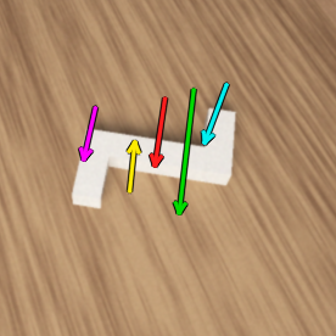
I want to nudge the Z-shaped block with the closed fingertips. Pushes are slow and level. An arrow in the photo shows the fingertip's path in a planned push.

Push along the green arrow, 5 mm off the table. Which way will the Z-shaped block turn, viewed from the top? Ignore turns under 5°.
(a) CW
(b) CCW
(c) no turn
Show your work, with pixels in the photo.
The push goes from (193, 89) to (179, 212).
In the photo, it goes mostly down.
The center of mass is at (156, 156).
The push's line passes right of the center of mass.
Pushing down, right of the center of mass, turns it clockwise.
Answer: a
